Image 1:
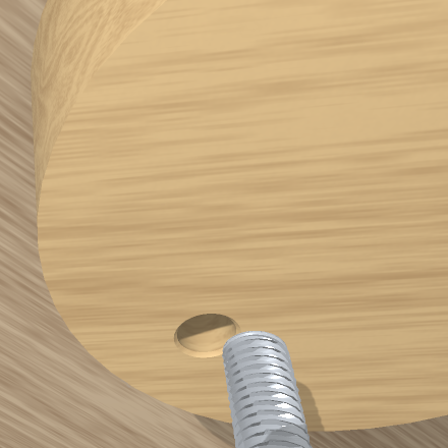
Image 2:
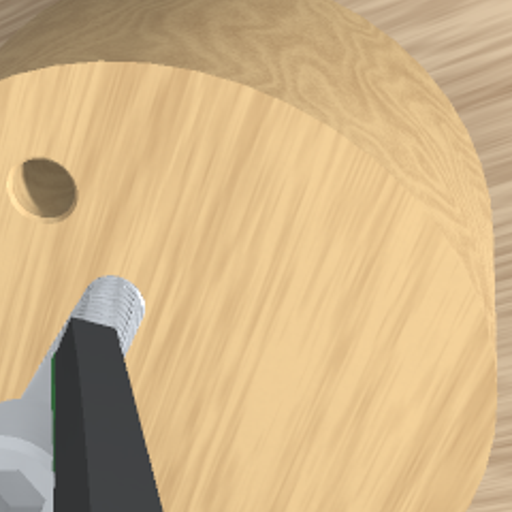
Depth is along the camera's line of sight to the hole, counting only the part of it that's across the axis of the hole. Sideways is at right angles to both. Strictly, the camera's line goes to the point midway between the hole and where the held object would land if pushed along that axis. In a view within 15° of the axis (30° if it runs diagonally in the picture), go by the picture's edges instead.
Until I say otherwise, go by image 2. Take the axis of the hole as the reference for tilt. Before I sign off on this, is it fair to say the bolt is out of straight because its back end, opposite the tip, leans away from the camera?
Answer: No
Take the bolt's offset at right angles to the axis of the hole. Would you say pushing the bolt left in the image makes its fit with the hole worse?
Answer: No
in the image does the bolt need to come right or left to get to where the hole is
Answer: left
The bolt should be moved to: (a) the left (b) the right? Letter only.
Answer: a
